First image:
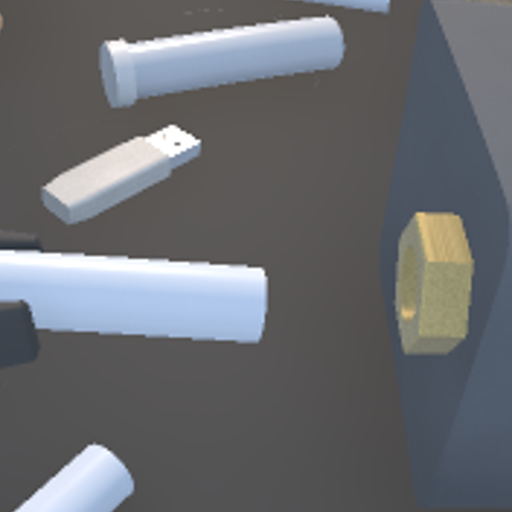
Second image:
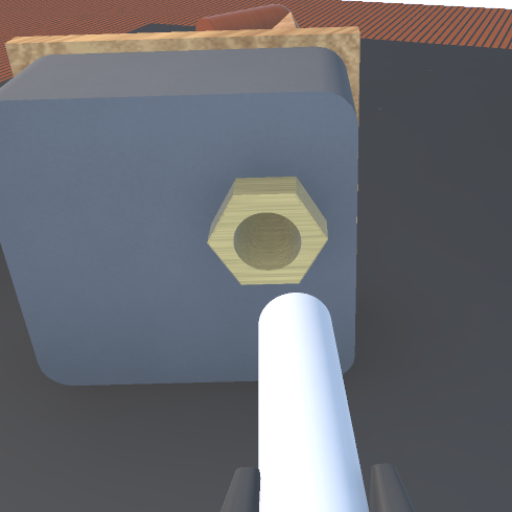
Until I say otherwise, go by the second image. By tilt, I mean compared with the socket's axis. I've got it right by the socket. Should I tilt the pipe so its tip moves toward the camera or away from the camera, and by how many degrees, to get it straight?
Tip toward the camera, 7°
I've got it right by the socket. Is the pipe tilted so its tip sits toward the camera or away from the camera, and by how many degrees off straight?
Tip away from the camera, 7°
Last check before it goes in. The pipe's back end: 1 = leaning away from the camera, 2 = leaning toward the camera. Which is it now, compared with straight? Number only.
2
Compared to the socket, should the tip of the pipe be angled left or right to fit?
Right.
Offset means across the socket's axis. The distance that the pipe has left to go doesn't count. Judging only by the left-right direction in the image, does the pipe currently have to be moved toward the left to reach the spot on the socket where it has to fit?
Yes
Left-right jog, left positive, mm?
6 mm
